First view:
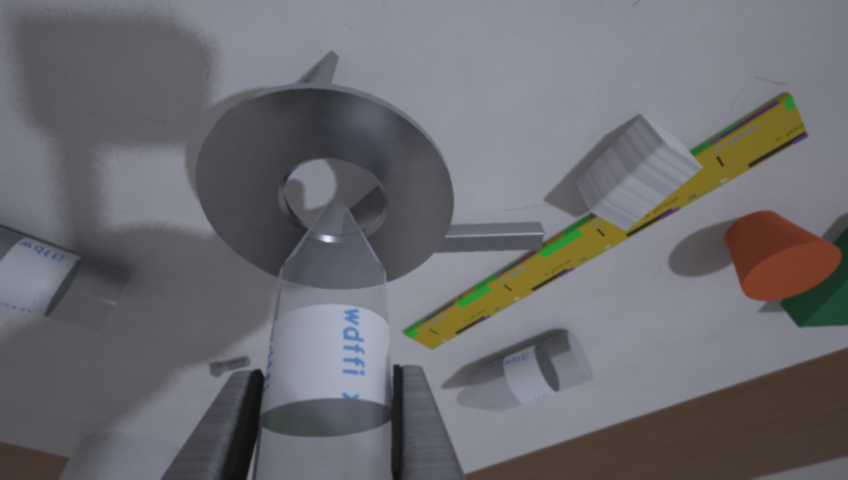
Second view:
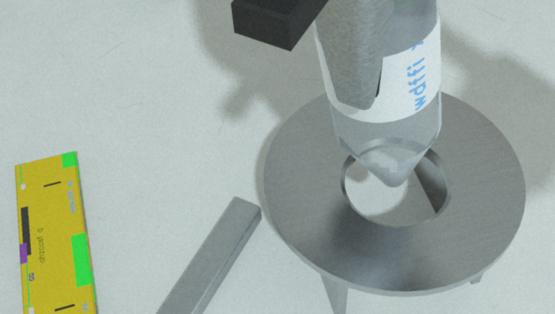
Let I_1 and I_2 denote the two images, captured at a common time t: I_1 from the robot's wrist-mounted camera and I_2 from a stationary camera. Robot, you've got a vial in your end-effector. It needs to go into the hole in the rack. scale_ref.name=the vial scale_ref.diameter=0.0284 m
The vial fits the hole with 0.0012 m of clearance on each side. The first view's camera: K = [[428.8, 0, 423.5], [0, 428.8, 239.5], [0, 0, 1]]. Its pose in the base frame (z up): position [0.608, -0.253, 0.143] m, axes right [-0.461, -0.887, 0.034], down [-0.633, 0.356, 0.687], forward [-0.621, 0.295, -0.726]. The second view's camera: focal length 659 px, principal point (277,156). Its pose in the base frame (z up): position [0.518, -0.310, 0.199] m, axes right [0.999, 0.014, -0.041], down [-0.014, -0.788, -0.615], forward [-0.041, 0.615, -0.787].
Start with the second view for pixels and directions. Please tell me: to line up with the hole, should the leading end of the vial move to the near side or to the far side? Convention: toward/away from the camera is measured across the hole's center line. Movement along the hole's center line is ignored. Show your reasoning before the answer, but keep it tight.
The second view: leading end at (393,177), hole at (396,180)
The first view: leading end at (336,209), hole at (334,203)
Let g be the gap along the axis, d the offset away from the second view's camera, and s the offset to the right in the second view
s ≈ -0.9 mm
In the second view it looks 0.6 mm out along the axis: 0.6 g + 0.8 d = 0.6
In the first view it looks 1.0 mm across the axis (right is positive): -0.86 d - 0.51 s = 1.0
Solving: g = 1.8 mm, d = -0.6 mm
Final answer: Far side
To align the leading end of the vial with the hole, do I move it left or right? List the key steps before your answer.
Leading end at (393,177), hole at (396,180)
Gap along the axis ≈ 1.9 mm
Pushed straight in, it lands at (392,181)
Its miss has a component of 3.1 px left
Scale that way ≈ 3.39 px/mm
Offset = 3.1 / 3.39 = 0.9 mm
Final answer: Right
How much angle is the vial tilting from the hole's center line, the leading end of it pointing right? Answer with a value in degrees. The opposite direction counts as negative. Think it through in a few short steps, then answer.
Leading end at (393,177)
30 mm back along its center line: (385,110)
If it were straight, that would be at (404,110)
The difference has a component of 18.7 px left
At about 3.86 px/mm, that's 18.7 / 3.86 = 4.8 mm
Its rear end leans asin(4.8 / 30) = 9° that way, so its leading end points right
Final answer: 9
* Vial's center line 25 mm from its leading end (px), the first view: (333,277)
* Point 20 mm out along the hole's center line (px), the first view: (325,249)
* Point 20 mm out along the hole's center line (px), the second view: (403,137)
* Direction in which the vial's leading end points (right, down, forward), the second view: [0.20, 0.62, 0.76]
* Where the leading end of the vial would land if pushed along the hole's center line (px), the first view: (337,205)
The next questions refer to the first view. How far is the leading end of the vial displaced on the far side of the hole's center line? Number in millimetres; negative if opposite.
0.5
